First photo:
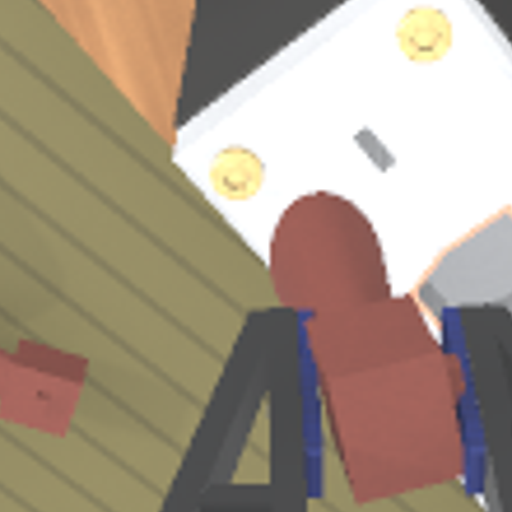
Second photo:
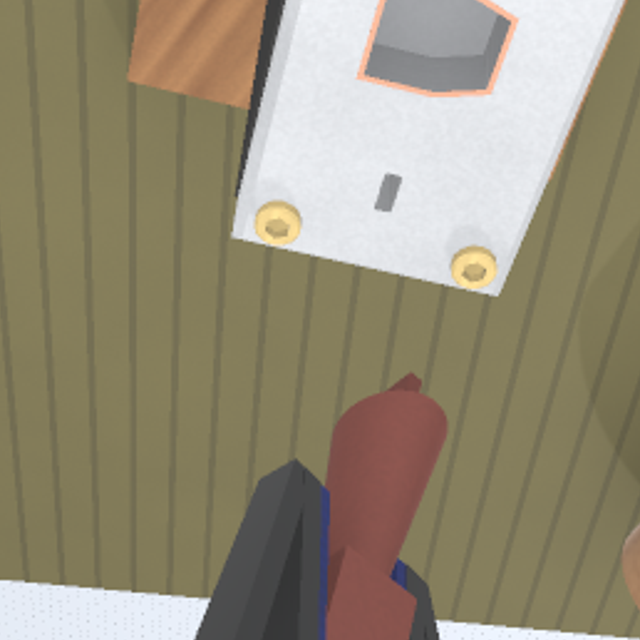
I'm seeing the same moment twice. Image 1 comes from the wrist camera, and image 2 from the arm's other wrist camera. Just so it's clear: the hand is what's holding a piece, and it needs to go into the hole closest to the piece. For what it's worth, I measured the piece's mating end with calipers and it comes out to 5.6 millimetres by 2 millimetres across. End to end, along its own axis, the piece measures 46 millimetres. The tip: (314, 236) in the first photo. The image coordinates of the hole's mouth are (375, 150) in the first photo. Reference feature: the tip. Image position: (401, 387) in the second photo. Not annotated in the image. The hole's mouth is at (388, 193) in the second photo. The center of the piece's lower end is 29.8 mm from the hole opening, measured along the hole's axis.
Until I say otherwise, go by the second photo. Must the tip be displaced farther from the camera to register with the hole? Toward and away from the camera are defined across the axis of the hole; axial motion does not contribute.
No
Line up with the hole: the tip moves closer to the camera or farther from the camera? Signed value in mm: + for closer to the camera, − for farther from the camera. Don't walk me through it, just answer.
+7.5
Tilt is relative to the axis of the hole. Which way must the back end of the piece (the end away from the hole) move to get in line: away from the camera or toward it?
Away from the camera
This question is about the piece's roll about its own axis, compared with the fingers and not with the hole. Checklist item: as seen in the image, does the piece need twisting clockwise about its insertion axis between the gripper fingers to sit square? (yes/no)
Yes
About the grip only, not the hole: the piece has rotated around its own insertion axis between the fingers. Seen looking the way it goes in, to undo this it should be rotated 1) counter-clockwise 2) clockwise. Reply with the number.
2
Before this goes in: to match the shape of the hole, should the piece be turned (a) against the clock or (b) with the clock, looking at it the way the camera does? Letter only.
a
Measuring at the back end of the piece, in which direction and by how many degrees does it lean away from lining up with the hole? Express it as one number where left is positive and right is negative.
+10°
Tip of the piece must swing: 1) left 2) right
1
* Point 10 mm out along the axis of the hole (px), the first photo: (377, 184)
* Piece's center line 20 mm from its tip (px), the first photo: (345, 308)
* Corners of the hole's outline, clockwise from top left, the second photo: (385, 173), (402, 177), (390, 213), (373, 209)
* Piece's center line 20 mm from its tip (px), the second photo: (370, 503)
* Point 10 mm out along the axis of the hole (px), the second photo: (387, 238)
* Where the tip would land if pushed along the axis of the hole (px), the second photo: (401, 239)
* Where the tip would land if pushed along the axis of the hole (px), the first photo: (314, 126)
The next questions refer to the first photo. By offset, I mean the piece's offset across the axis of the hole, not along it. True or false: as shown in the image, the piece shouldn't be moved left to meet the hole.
True
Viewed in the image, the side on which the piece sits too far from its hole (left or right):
Left
